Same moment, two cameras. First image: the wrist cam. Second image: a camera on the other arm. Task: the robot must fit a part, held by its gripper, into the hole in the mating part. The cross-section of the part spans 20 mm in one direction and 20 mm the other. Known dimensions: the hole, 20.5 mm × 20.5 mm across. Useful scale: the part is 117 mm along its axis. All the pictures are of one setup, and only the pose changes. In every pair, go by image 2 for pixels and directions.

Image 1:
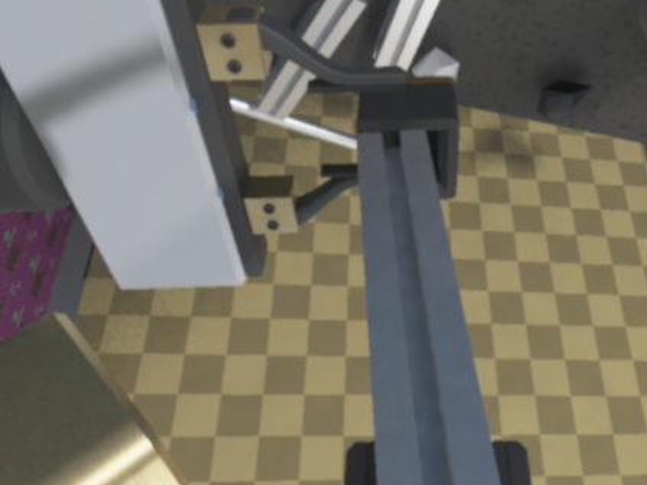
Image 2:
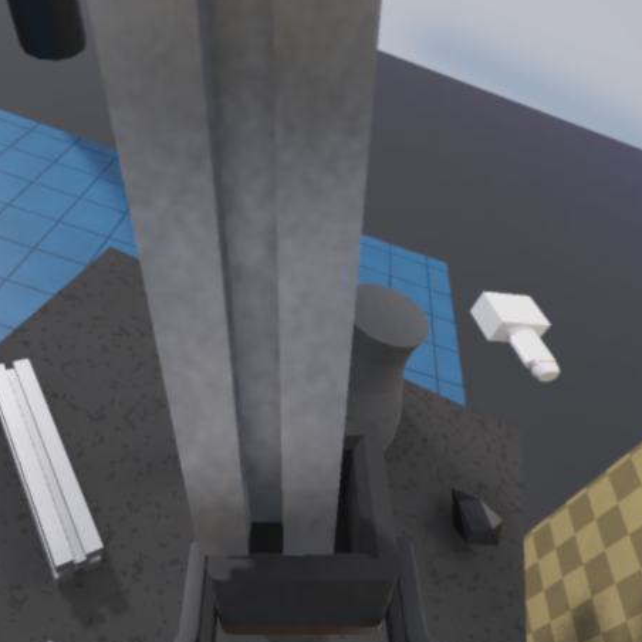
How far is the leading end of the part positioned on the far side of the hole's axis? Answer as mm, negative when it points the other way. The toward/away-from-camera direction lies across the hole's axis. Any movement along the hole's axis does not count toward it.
-5
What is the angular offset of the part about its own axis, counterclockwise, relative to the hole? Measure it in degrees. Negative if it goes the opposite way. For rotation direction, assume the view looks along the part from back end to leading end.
0
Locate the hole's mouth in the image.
[301, 491]
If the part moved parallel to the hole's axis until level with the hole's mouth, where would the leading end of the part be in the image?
[268, 517]

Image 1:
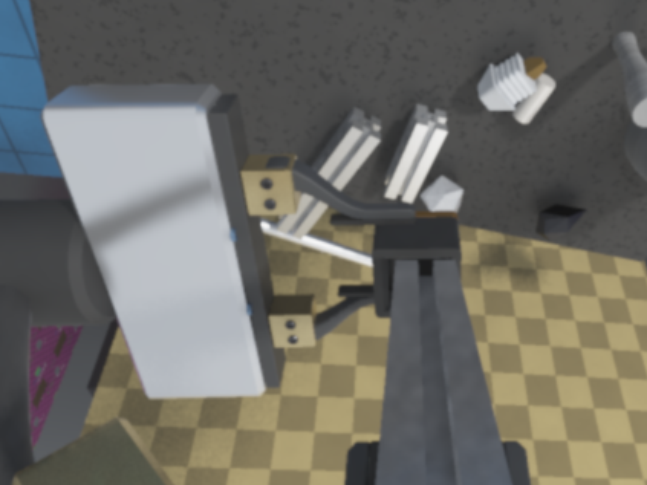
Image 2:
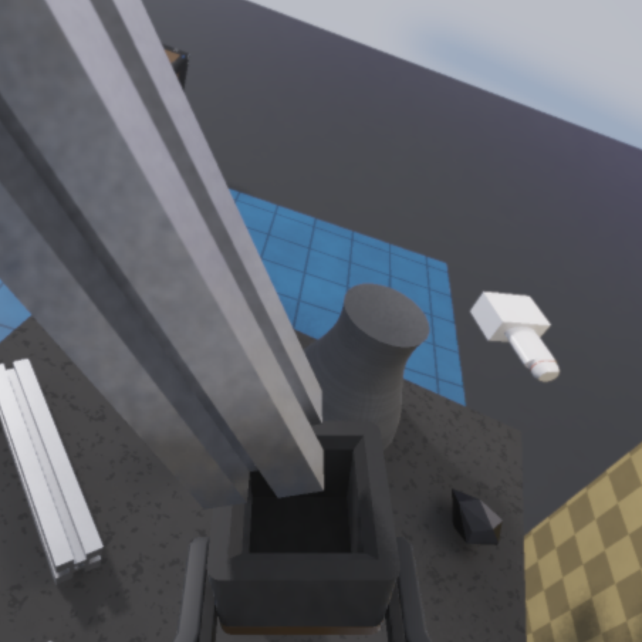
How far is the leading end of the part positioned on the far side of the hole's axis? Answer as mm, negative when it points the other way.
3
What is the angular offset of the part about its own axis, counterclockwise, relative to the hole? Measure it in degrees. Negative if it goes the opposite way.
-1
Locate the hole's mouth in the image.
[301, 491]
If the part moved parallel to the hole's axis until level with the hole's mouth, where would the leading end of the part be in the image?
[267, 478]

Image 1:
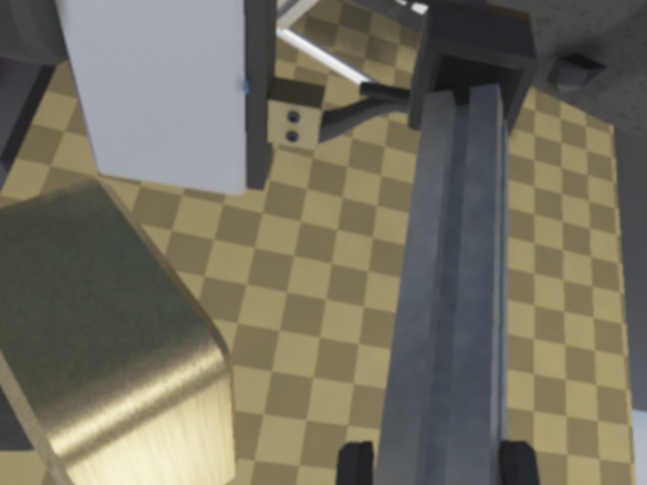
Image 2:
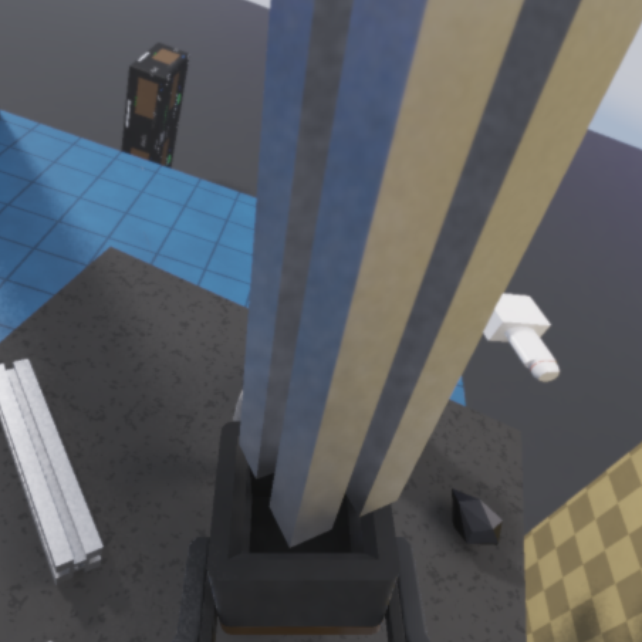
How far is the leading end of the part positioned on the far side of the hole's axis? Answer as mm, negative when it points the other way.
0
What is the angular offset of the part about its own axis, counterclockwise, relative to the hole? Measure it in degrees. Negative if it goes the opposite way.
26
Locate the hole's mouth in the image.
[301, 491]
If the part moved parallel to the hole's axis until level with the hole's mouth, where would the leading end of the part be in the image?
[314, 491]

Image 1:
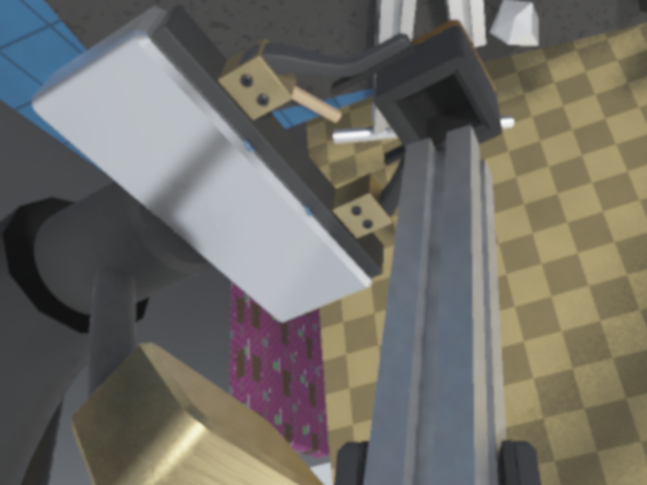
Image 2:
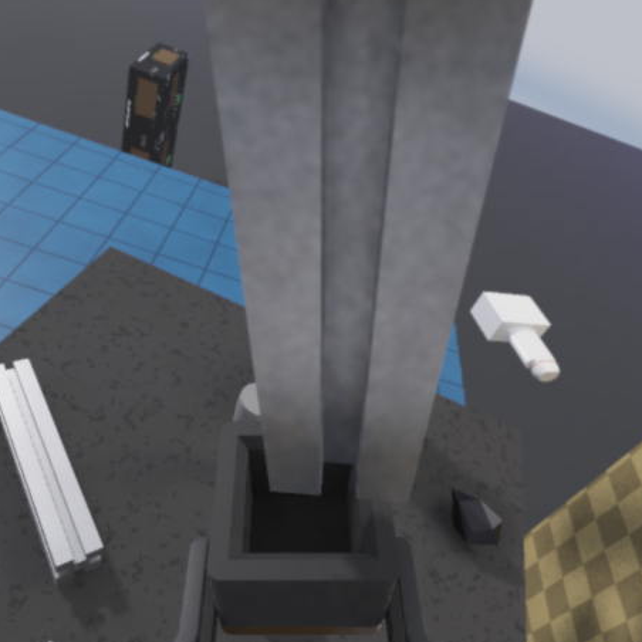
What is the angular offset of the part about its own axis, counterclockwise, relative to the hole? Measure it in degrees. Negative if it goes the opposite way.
-7
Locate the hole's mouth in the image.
[301, 491]
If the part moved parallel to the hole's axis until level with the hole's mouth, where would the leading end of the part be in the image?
[335, 492]

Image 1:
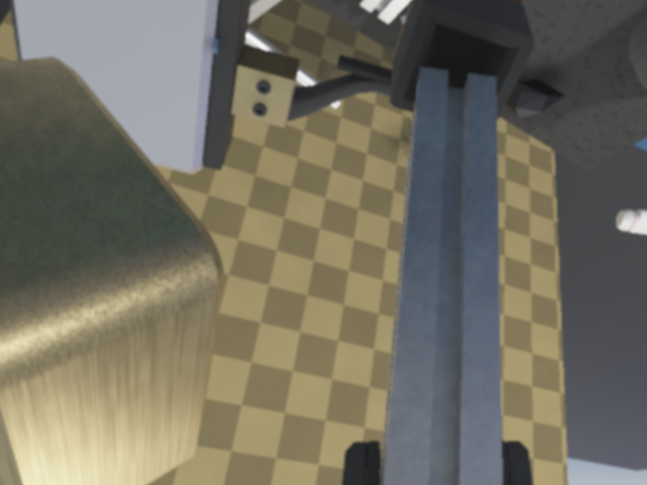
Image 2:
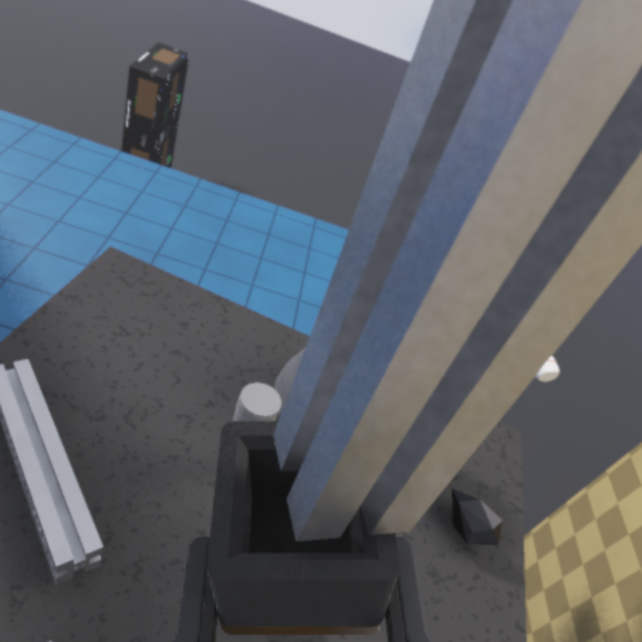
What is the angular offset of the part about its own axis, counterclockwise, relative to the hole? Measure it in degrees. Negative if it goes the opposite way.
11
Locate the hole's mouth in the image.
[301, 491]
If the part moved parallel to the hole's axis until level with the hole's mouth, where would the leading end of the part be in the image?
[337, 492]

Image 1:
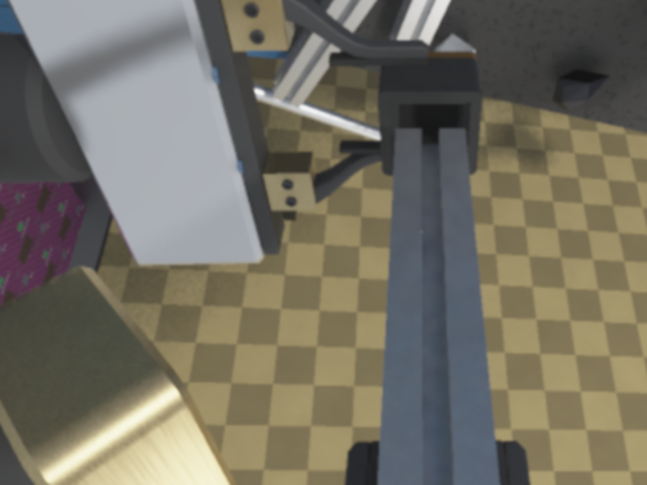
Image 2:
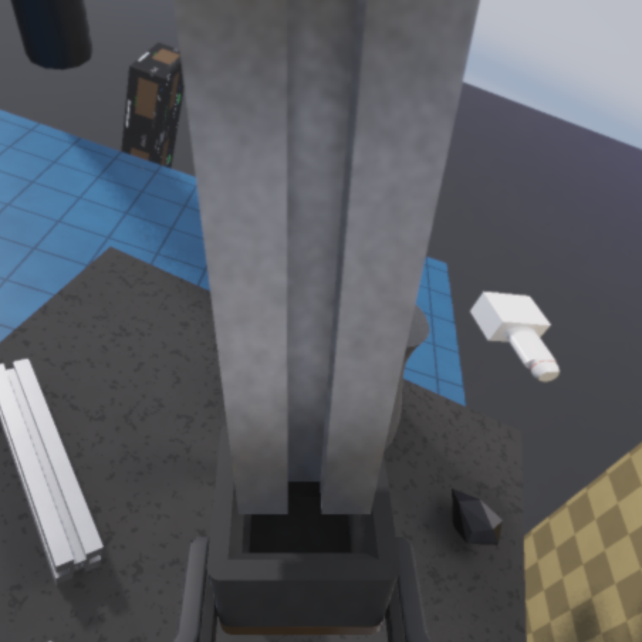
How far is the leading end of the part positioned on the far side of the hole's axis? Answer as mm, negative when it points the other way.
0
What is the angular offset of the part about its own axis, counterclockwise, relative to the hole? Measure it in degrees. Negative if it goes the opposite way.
0
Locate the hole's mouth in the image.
[301, 491]
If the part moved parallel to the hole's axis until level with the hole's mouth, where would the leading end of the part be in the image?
[301, 491]
